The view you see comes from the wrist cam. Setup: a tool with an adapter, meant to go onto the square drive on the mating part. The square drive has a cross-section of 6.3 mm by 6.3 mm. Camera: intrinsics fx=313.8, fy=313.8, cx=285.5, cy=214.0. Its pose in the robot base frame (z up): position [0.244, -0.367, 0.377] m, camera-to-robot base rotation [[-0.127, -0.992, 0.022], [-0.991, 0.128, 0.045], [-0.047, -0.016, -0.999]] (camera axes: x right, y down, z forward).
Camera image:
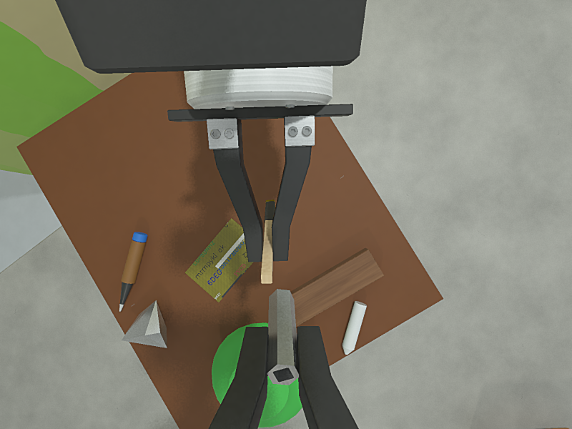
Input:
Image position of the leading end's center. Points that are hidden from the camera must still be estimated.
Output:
(281, 297)
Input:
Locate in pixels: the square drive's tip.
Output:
(266, 279)
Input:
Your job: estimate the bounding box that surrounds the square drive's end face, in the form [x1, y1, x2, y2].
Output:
[260, 274, 272, 283]
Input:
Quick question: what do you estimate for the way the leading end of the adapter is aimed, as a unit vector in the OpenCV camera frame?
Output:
[-0.03, -0.44, 0.90]
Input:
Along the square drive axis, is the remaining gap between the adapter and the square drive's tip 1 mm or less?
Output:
No
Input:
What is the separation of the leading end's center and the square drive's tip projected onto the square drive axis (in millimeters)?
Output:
19.7
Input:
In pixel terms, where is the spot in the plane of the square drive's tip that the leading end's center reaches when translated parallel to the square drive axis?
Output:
(281, 274)
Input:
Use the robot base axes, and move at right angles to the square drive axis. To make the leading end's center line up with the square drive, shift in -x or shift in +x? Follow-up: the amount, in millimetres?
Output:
2.2 mm -x
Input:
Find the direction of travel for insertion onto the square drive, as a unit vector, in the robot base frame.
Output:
[0.48, 0.00, -0.88]
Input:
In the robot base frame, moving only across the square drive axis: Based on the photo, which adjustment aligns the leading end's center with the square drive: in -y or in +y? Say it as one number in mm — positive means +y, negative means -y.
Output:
9.0
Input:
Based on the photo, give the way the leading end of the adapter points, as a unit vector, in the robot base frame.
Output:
[0.46, 0.01, -0.89]
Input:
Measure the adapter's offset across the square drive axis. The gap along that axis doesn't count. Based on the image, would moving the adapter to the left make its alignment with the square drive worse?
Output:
No
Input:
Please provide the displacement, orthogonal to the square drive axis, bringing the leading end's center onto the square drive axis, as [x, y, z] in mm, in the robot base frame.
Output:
[-2.2, 9.0, -1.2]
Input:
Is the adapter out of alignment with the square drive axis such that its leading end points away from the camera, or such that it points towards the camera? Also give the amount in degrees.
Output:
2 deg away
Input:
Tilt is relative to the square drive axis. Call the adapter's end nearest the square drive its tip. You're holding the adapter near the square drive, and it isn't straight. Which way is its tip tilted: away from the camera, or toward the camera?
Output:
away
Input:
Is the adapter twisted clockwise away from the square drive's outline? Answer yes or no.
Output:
No
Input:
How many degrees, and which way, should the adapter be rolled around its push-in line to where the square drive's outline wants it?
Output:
19° clockwise.
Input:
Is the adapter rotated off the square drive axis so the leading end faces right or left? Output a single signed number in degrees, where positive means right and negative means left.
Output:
0
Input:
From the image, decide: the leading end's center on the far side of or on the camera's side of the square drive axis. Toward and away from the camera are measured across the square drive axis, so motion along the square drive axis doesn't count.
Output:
Camera's side
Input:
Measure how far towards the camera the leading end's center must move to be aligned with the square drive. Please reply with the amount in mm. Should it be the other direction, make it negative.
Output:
-3.9
